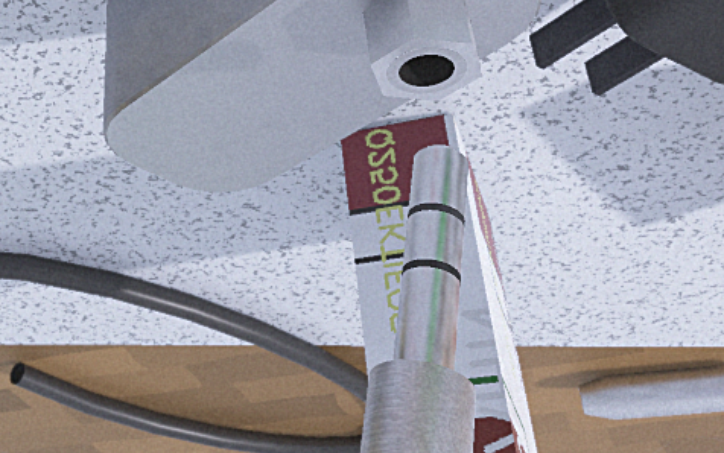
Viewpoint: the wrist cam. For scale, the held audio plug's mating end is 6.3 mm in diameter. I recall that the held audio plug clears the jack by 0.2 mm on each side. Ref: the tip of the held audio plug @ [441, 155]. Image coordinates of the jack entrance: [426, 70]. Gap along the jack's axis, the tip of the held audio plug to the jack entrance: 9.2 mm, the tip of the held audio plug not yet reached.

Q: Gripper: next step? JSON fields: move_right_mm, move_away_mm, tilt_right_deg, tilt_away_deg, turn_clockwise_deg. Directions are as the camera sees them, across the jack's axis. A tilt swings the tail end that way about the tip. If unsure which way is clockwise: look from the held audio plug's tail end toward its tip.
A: {"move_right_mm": 0.0, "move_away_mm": -5.2, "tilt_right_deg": 12, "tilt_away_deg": 4, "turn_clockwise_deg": 0}
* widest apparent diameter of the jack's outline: 56 px
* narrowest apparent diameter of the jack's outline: 31 px
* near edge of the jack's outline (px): [423, 54]
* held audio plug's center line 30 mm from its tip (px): [421, 384]
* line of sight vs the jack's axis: 54 degrees
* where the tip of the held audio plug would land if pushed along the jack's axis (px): [430, 94]
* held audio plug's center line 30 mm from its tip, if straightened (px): [483, 395]
